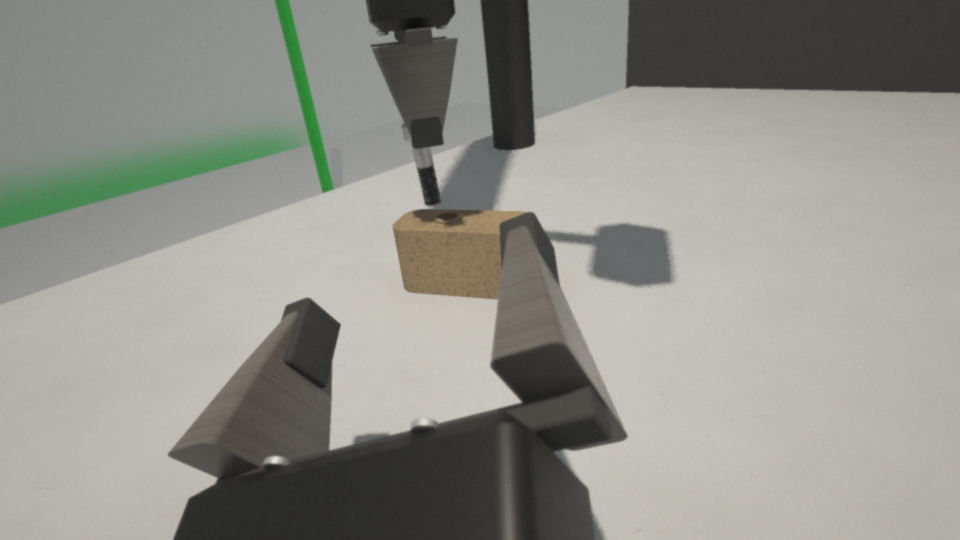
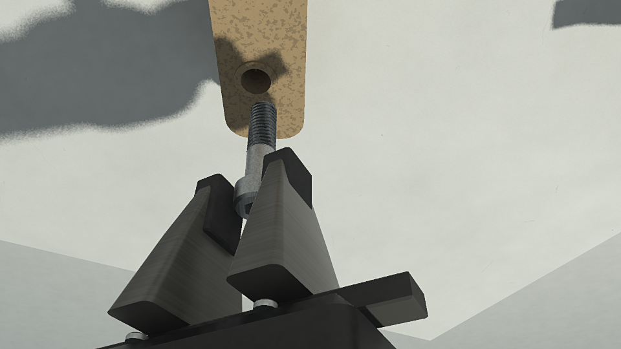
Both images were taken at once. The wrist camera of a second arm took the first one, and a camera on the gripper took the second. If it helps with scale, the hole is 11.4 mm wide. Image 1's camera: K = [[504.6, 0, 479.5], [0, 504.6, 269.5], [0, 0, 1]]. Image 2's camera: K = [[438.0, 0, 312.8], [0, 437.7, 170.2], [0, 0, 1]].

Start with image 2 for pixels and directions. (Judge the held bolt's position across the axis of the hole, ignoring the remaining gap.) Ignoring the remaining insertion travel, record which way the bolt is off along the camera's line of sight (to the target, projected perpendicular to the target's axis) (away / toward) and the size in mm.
Away, 5.7 mm

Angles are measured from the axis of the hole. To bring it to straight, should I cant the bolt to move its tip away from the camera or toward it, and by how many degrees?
Tip away from the camera, 3°

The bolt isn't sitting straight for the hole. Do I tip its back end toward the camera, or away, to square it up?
Toward

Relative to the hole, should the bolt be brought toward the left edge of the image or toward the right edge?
It should be brought toward the left edge.

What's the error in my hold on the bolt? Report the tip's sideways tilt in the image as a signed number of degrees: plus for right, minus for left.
-2°
